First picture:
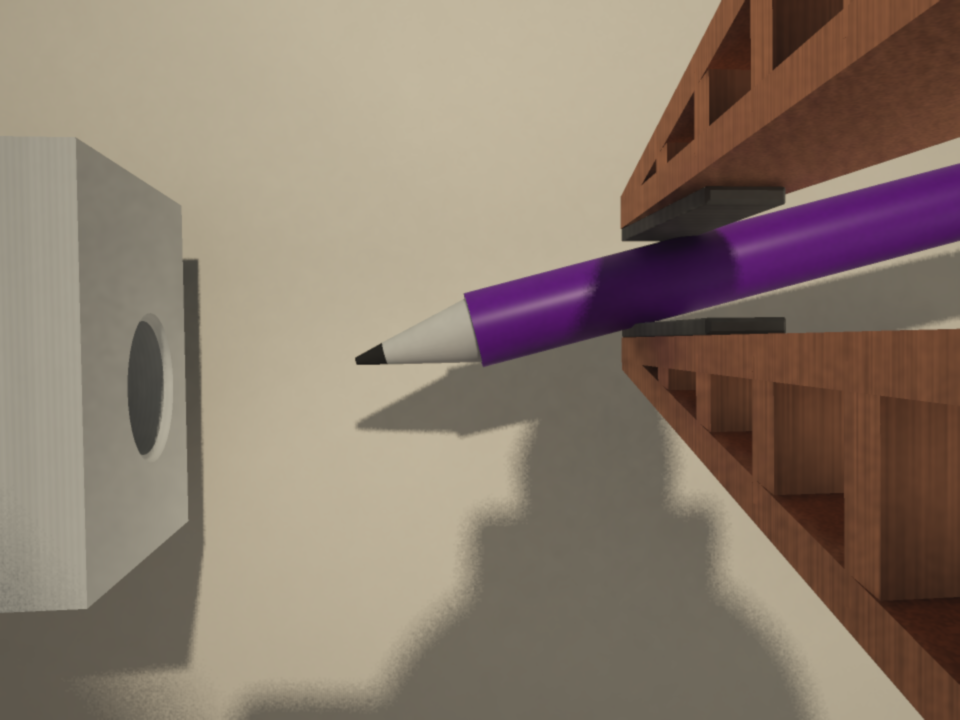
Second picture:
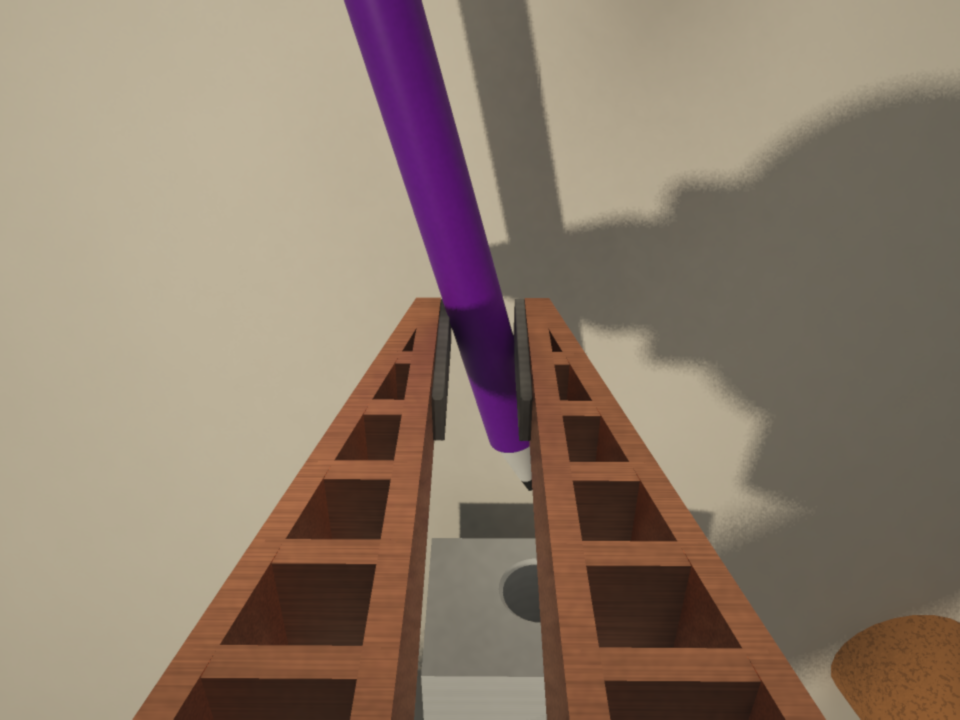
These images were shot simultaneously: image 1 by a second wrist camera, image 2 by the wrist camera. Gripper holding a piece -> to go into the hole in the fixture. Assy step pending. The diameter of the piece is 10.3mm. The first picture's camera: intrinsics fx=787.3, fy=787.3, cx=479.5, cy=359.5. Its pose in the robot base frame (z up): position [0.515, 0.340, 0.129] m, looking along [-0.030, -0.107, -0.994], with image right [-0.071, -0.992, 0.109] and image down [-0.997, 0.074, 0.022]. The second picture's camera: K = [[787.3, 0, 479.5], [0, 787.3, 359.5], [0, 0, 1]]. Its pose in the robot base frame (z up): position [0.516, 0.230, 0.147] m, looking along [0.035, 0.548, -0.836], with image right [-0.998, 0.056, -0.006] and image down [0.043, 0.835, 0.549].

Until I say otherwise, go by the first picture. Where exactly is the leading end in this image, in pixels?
[355, 361]

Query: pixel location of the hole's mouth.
[152, 387]

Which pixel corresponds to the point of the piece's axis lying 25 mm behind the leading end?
[535, 313]

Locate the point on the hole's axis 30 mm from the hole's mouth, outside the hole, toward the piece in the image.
[397, 383]

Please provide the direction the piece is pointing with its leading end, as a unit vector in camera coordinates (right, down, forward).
[-0.97, 0.26, -0.03]

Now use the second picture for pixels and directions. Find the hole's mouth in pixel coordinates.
[539, 589]

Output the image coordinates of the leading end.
[530, 489]

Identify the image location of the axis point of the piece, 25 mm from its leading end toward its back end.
[504, 402]

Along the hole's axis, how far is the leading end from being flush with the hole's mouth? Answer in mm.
25 mm

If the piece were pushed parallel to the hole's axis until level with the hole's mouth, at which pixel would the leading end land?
[526, 568]

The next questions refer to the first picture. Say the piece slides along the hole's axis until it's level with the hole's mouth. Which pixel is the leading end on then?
[165, 364]

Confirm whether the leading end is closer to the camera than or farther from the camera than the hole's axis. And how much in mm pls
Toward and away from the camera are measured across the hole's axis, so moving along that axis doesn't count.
6 mm farther

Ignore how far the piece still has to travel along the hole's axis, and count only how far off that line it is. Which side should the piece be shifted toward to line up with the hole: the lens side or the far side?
the lens side

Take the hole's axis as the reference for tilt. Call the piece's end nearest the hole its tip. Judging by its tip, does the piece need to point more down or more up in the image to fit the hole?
up

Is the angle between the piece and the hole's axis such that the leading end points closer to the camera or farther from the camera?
Farther

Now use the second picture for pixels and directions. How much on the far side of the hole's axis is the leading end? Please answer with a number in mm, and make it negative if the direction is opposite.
6

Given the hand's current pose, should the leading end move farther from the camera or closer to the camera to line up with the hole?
Closer

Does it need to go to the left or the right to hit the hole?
right

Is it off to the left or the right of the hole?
left
